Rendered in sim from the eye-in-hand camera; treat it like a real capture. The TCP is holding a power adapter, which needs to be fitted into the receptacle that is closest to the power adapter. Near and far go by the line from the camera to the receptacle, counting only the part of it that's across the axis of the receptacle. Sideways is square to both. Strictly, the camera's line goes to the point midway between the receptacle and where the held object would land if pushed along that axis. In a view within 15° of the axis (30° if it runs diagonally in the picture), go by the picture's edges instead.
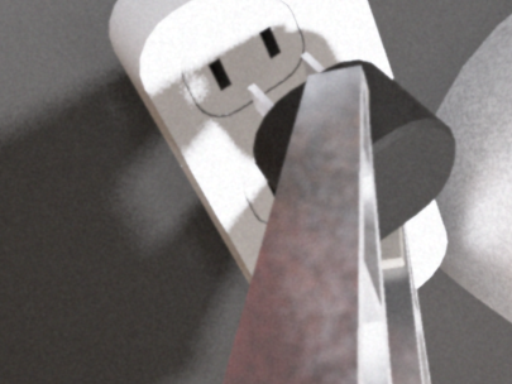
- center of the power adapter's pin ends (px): (280, 79)
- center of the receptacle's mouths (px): (245, 58)
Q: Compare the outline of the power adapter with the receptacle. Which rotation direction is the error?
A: Clockwise
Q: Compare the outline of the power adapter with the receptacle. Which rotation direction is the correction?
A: Counterclockwise
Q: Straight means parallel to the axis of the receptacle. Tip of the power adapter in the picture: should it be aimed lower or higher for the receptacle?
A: lower
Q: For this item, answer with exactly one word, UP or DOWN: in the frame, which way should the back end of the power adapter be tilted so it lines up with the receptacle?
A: UP
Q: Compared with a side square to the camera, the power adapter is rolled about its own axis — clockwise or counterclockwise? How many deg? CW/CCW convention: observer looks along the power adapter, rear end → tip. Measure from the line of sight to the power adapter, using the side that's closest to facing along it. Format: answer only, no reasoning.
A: 19 degrees clockwise
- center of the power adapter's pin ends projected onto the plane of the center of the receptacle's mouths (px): (259, 60)
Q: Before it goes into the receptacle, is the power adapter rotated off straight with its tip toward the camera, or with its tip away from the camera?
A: It's rotated with its tip toward the camera.
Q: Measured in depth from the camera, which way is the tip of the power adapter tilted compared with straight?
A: Toward the camera
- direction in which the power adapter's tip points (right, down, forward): [-0.53, -0.46, 0.71]
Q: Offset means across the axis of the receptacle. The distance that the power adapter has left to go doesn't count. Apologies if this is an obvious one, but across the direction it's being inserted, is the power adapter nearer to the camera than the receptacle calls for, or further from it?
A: further
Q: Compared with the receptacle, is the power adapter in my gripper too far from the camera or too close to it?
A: It's too far from the camera.
